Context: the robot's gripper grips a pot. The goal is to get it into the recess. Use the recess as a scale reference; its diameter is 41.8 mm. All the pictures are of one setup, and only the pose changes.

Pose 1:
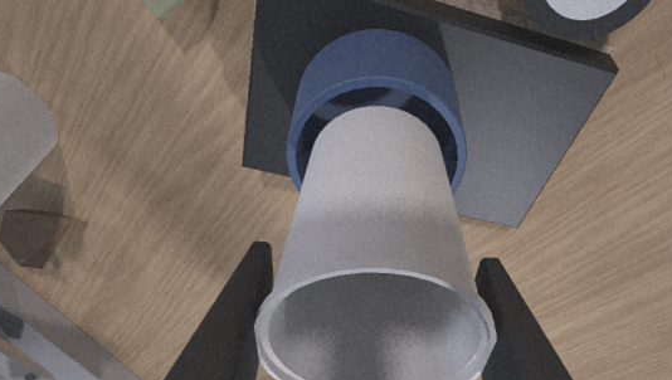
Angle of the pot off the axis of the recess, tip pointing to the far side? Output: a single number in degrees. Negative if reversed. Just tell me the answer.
0
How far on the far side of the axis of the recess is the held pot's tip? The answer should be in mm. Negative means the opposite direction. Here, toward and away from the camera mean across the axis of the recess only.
0
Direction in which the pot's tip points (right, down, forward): [0.01, -0.77, 0.64]

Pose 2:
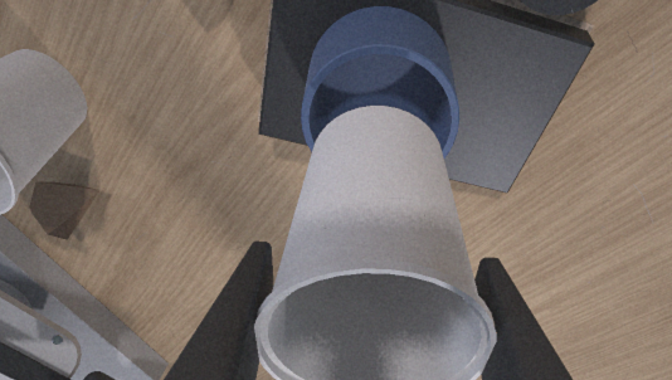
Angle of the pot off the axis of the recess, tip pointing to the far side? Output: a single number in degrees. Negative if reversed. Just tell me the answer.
0
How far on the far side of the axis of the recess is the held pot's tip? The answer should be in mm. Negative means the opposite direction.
-4
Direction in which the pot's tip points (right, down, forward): [0.01, -0.77, 0.64]

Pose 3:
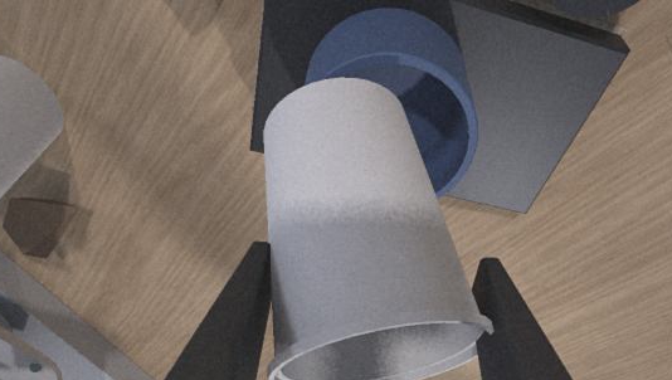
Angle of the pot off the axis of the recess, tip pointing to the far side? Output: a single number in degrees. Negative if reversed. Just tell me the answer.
-18
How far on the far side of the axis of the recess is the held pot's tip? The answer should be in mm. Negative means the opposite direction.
-7
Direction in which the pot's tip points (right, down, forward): [-0.19, -0.91, 0.37]

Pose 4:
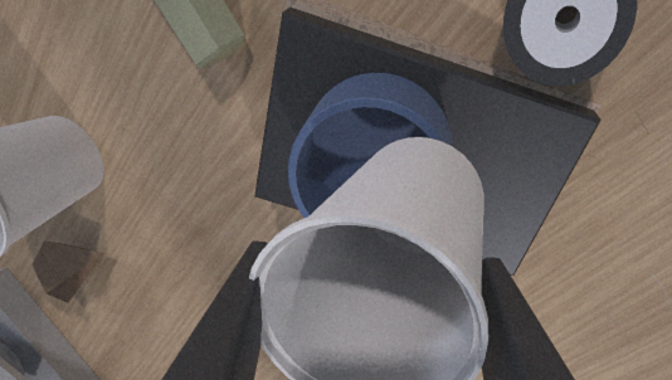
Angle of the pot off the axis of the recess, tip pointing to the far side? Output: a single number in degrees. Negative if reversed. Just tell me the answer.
0
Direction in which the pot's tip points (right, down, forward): [0.25, -0.56, 0.79]

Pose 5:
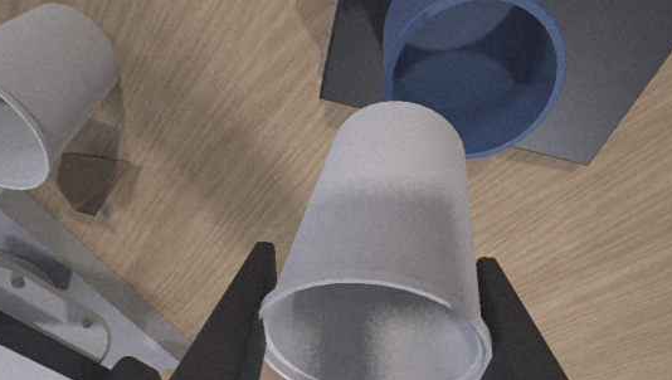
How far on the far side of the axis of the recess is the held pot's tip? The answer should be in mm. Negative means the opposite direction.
7
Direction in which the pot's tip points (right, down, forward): [0.12, -0.80, 0.59]

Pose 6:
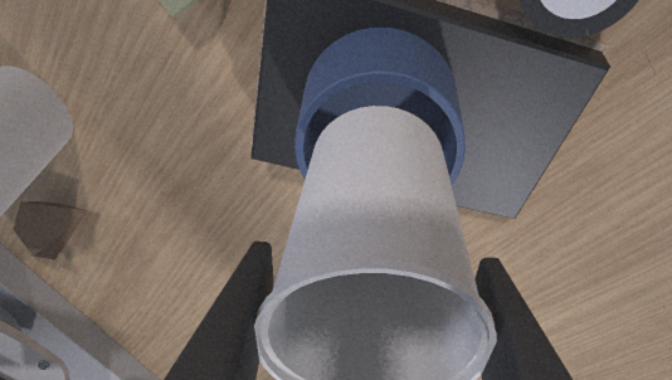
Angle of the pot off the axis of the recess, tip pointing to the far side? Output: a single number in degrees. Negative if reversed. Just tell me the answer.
0
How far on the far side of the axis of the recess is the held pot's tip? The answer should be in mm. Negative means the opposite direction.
-3
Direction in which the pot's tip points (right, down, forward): [0.02, -0.77, 0.64]

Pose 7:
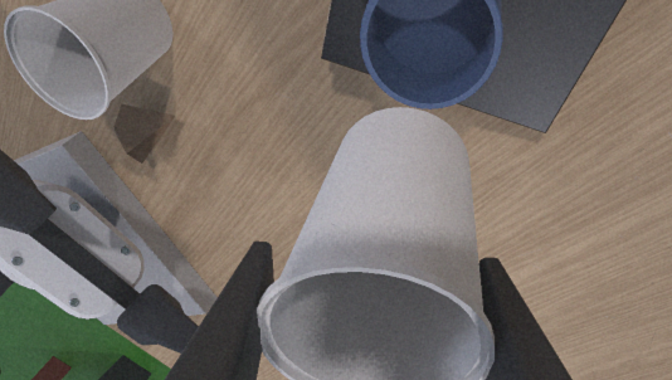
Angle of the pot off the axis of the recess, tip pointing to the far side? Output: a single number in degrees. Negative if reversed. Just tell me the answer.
0
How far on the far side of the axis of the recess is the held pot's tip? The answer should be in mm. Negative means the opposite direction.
5
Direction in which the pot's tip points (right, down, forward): [0.14, -0.76, 0.64]

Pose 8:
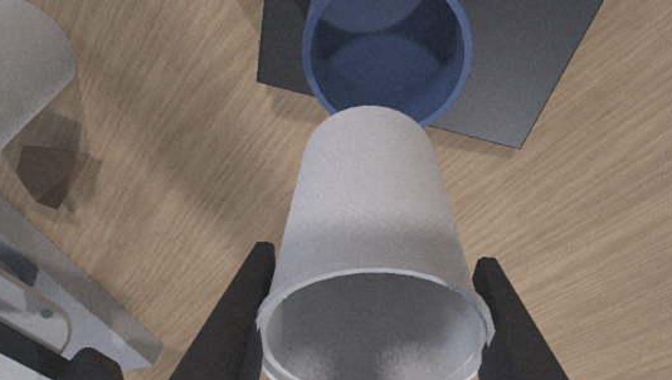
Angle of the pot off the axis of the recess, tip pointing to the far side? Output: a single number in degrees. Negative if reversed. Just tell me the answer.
0
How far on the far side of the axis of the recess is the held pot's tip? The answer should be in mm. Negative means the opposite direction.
14
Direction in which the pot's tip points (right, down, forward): [-0.02, -0.77, 0.64]
